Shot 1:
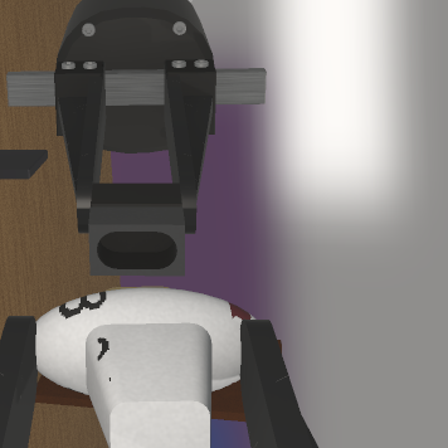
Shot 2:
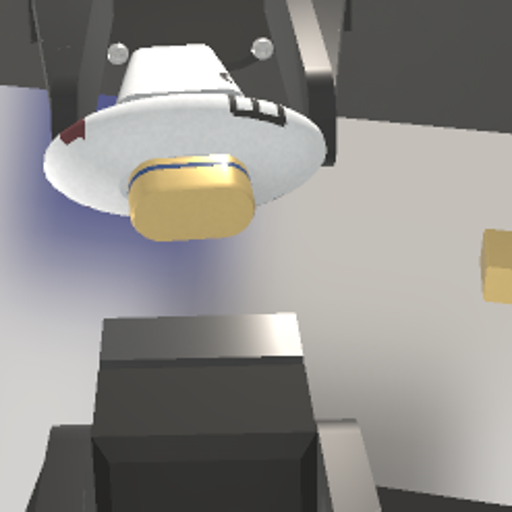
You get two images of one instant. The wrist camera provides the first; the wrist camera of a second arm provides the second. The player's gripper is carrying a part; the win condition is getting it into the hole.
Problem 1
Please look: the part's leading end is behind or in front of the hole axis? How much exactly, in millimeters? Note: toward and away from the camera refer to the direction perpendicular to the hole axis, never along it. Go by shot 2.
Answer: 4.9 mm in front

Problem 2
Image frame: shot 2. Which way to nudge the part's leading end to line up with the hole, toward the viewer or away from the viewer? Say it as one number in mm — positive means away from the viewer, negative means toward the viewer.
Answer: 4.9

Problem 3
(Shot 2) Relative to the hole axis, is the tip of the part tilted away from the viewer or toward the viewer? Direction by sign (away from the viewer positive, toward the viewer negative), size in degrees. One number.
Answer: 10

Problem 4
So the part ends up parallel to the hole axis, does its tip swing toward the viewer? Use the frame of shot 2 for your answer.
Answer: yes

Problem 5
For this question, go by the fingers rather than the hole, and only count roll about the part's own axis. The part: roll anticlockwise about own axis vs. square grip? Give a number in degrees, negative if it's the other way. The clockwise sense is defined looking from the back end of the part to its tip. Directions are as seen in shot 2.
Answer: 0

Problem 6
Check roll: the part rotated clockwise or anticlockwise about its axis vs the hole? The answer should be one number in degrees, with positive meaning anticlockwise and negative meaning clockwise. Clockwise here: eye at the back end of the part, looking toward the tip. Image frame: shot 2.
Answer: 0

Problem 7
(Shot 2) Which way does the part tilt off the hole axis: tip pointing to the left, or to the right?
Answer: right

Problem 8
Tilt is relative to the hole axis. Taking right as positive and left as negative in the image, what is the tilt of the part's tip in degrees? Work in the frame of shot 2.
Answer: 4°
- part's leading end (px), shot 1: (139,307)
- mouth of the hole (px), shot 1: (136,250)
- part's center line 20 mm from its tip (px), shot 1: (147,359)
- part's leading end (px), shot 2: (193,214)
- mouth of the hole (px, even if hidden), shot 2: (201,366)
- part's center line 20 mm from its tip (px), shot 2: (182,137)
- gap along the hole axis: 29.7 mm
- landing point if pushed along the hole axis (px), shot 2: (197,329)
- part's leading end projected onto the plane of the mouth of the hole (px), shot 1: (137,231)

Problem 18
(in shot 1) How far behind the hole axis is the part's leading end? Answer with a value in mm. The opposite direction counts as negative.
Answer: -4.9
